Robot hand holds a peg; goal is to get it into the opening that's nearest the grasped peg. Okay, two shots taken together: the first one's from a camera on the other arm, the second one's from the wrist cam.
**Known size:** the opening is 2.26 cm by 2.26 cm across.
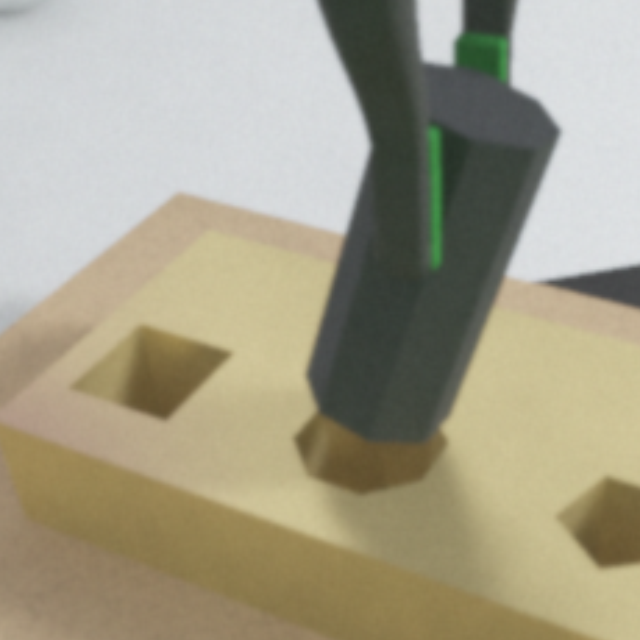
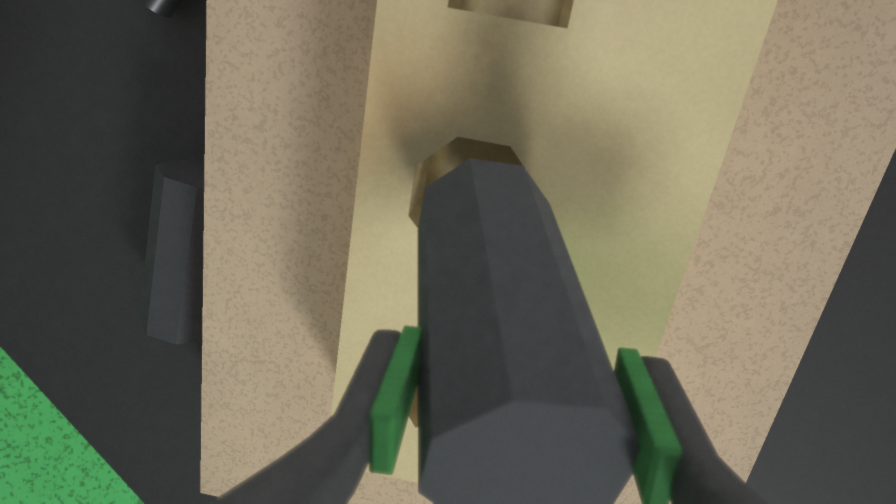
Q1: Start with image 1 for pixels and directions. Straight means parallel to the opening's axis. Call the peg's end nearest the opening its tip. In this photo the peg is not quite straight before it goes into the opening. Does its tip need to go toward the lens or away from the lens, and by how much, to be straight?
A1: Away from the lens, 1.8°
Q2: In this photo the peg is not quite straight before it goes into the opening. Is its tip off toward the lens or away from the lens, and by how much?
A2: Toward the lens, 1.8°
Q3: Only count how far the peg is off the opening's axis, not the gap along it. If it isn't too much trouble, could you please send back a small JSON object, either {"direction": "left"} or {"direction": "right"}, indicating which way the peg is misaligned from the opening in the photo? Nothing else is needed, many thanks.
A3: {"direction": "right"}
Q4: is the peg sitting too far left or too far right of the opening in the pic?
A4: too far right
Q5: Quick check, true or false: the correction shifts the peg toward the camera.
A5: True
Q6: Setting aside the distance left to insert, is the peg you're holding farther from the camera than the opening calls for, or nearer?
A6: Farther
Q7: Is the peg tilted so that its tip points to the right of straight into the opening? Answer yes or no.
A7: no
